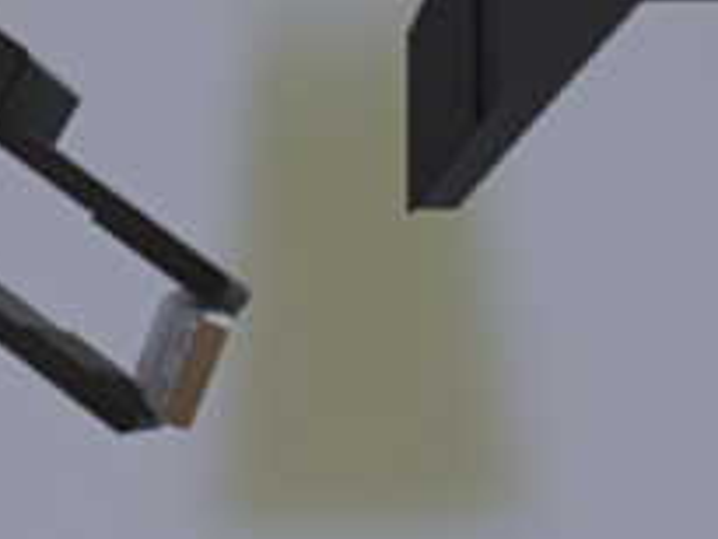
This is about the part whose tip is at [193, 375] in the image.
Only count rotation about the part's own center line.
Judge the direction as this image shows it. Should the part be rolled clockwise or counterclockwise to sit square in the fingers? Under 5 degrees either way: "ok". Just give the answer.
Clockwise

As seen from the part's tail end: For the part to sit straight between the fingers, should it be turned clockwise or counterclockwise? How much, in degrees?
Counterclockwise, 13 degrees

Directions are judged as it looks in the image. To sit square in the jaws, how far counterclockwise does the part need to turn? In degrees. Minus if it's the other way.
-13
